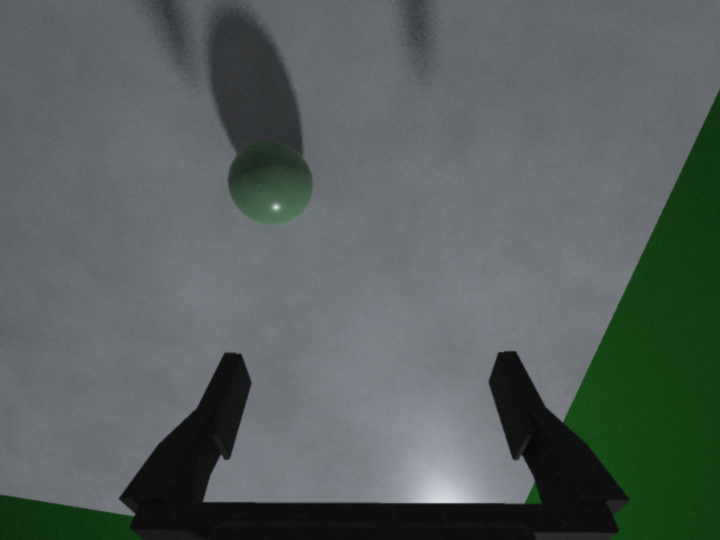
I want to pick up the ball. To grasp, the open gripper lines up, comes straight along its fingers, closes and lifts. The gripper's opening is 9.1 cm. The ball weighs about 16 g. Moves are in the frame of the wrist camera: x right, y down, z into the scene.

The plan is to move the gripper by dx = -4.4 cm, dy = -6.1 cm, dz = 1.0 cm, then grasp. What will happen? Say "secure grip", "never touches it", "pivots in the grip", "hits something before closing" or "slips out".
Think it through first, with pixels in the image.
Open fingertips: (145, 208) and (372, 205)
Their height above the table: 3.9 cm
Way in: clear.
Between the pads: nothing. They close 0.3 cm short of it.
Answer: never touches it

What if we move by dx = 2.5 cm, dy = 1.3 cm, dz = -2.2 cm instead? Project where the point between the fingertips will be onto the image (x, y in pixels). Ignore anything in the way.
(450, 428)

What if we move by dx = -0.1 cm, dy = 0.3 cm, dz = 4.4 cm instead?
(365, 349)

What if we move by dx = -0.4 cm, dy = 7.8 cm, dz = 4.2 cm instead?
(359, 503)

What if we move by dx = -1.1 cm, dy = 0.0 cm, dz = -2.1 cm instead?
(335, 385)
